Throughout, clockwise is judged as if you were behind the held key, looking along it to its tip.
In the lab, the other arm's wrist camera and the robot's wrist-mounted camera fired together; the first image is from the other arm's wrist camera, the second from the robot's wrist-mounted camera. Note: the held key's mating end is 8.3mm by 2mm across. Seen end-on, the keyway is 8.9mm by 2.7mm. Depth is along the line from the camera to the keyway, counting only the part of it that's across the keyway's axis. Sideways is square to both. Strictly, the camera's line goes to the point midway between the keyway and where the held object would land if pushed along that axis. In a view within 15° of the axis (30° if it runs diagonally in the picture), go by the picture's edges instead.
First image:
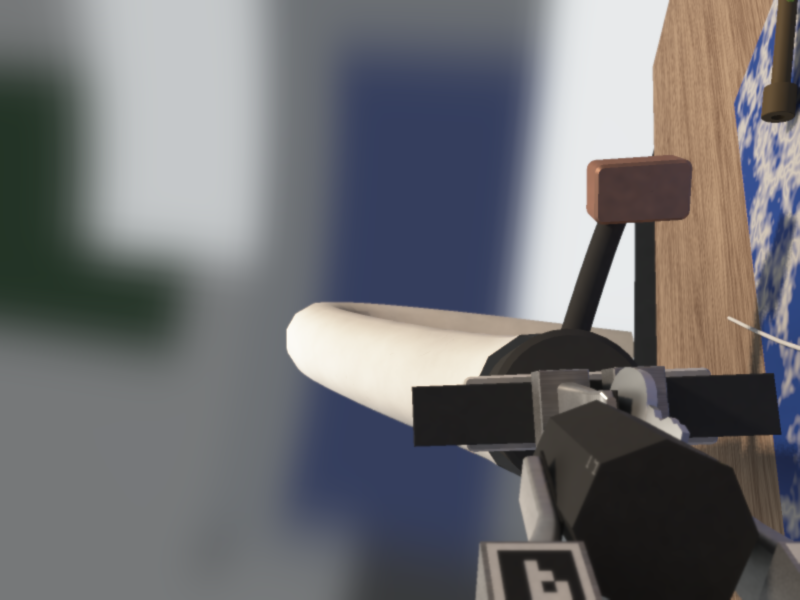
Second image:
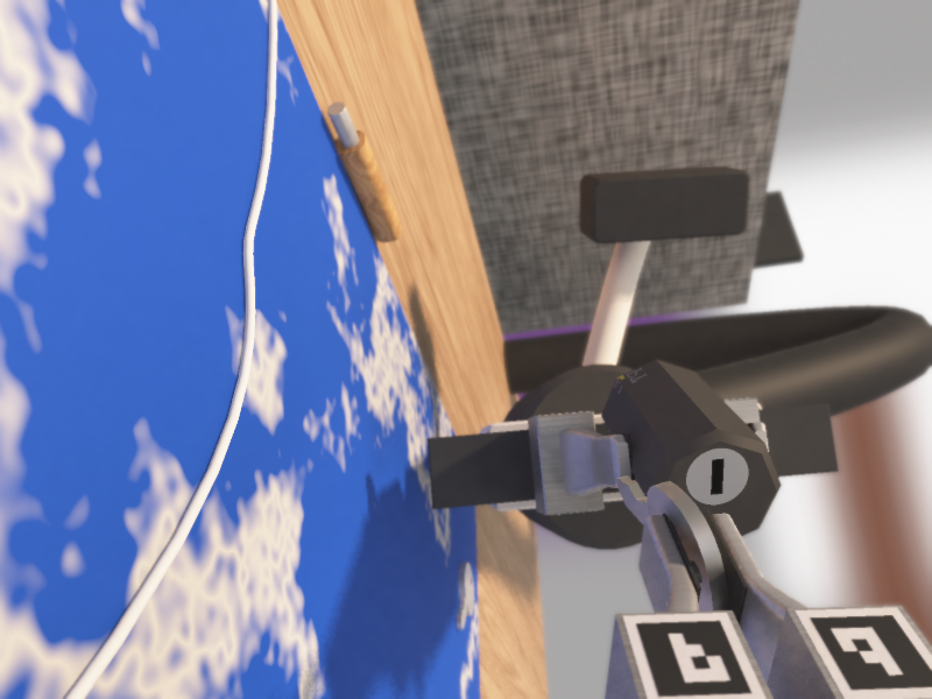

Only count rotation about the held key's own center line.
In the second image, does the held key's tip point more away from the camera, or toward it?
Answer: Away

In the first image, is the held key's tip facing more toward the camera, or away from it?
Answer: Toward

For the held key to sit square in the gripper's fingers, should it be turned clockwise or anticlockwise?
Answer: Clockwise
